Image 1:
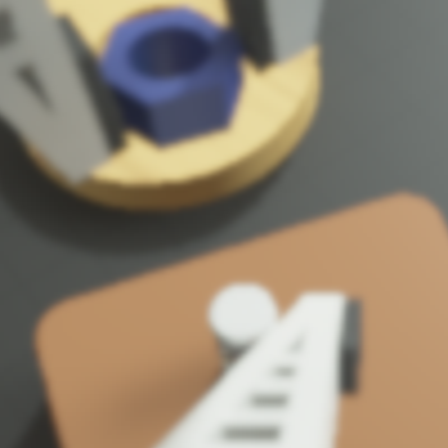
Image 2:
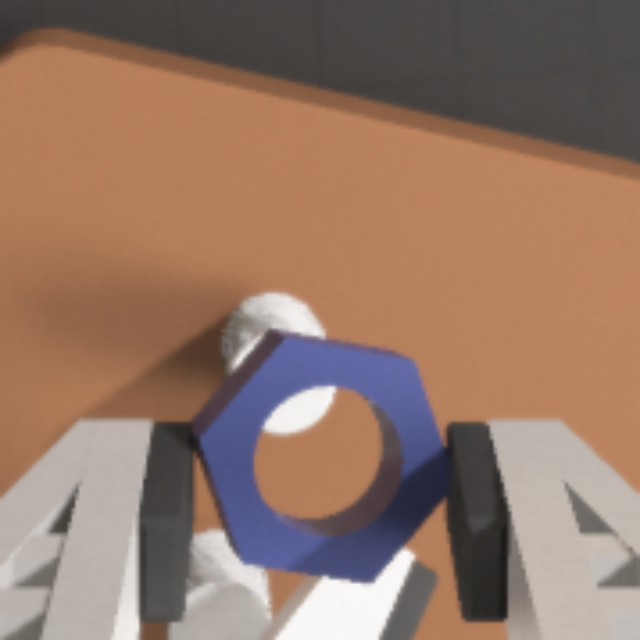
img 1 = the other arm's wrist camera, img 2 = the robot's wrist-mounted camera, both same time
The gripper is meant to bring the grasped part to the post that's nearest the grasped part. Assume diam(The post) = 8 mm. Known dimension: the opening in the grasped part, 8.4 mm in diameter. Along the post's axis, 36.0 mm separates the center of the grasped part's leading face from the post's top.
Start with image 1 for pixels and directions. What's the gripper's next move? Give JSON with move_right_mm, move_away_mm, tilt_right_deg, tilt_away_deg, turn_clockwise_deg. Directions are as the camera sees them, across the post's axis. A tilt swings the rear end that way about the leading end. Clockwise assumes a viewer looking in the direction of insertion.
{"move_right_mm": 1.6, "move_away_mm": -4.3, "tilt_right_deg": -3, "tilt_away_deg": -9, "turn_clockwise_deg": 0}
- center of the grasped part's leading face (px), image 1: (177, 103)
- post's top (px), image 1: (241, 312)
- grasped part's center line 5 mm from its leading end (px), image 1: (171, 66)
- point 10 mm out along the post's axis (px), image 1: (232, 269)
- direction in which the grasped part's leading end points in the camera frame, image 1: [0.01, 0.68, 0.74]
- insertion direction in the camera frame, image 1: [0.01, 0.55, 0.83]
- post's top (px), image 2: (281, 383)
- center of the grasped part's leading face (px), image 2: (310, 446)
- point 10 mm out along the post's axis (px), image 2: (288, 416)
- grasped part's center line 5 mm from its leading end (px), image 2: (323, 457)
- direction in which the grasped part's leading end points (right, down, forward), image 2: [-0.14, -0.06, 0.99]
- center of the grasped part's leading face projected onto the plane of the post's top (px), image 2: (280, 320)
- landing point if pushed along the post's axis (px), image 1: (222, 286)
